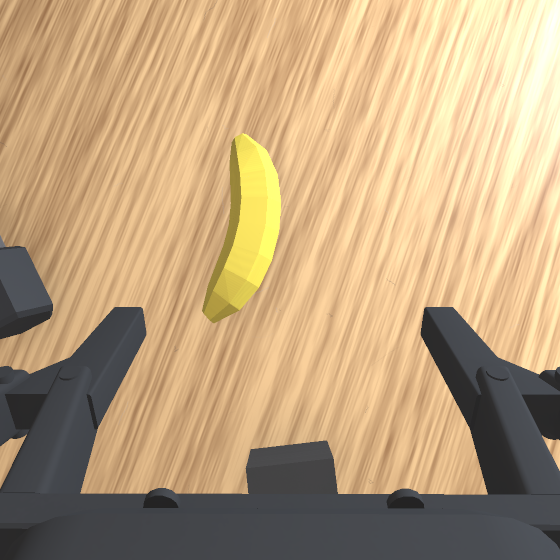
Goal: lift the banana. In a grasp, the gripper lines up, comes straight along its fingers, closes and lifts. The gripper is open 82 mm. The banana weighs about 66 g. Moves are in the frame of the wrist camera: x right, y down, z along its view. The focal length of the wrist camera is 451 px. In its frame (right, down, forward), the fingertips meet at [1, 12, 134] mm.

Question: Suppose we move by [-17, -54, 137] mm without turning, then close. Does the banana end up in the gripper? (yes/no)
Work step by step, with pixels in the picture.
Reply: Open fingertips: [184, 209] and [321, 209]
Their height above the table: 39 mm
Way in: clear.
Between the pads: nothing. They close 9 mm short of it.
Answer: no

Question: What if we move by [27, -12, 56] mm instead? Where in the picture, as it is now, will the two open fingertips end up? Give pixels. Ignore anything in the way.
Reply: [248, 281] and [444, 281]

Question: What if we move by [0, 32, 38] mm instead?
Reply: [174, 396] and [390, 396]

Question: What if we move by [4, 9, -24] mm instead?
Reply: [131, 367] and [468, 367]

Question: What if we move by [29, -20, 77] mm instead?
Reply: [255, 264] and [431, 264]
